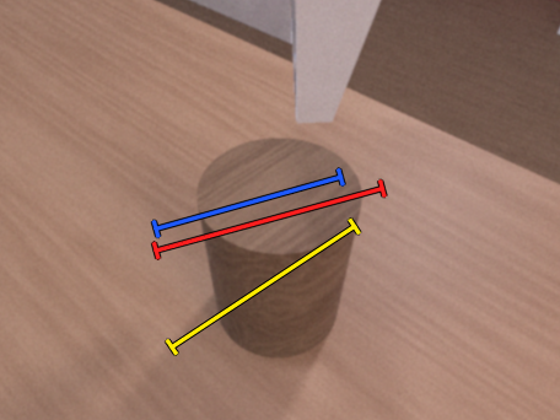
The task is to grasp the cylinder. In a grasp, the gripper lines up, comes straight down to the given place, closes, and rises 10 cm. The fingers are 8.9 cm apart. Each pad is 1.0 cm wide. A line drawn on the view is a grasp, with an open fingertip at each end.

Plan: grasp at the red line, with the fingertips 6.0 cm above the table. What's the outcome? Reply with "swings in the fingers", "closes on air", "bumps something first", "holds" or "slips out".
holds
